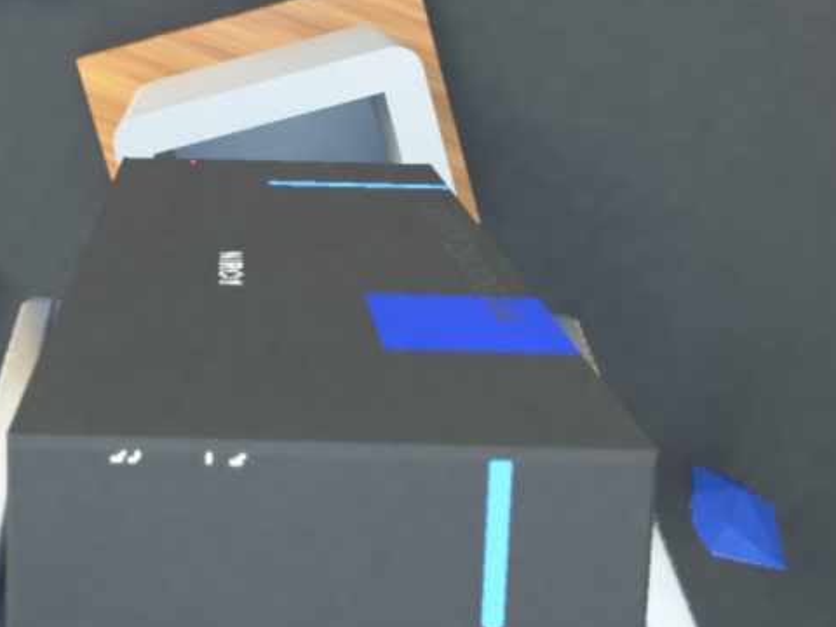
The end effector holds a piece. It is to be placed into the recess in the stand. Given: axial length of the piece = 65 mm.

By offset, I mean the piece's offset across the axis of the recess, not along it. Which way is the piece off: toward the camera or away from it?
Toward the camera, 5.6 mm.

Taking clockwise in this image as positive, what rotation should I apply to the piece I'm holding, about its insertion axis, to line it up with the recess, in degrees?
-17°

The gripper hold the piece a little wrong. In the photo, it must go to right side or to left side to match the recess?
Right side
